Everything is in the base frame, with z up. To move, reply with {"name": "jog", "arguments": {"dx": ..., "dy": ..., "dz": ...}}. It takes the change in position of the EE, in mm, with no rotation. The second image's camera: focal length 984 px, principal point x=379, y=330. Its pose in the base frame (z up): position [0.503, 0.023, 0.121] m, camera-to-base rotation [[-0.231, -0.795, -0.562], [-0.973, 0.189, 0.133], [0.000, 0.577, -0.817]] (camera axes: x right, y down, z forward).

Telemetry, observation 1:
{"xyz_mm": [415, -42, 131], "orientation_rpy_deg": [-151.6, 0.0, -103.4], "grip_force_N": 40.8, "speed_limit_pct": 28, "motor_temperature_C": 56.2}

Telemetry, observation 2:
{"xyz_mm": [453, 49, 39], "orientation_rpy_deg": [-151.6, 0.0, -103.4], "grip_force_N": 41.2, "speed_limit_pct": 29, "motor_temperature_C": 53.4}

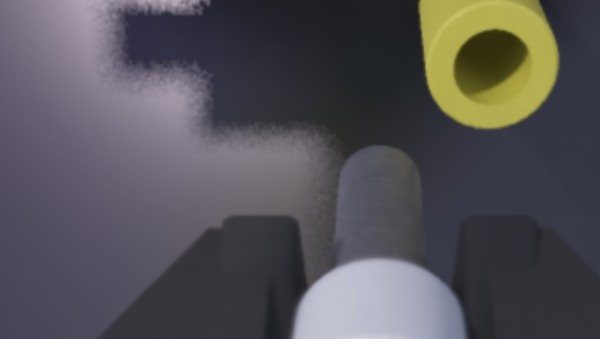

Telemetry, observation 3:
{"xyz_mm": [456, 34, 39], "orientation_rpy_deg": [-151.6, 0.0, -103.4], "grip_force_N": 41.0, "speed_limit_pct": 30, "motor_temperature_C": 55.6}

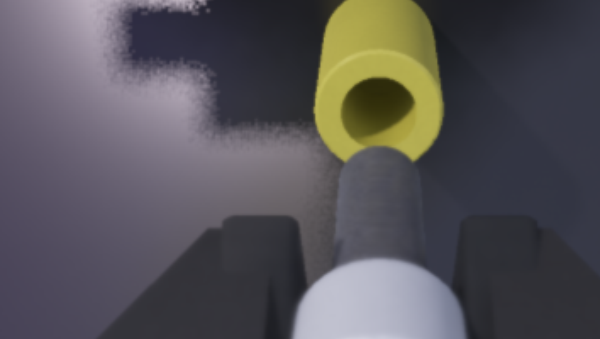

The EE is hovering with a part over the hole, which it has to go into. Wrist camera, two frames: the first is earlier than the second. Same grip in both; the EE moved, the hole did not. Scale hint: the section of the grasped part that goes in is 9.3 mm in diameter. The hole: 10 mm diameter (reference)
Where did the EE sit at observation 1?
[415, -42, 131]
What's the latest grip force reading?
41.0 N
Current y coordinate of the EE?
34
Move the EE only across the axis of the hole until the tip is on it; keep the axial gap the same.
{"name": "jog", "arguments": {"dx": 0, "dy": 0, "dz": 0}}
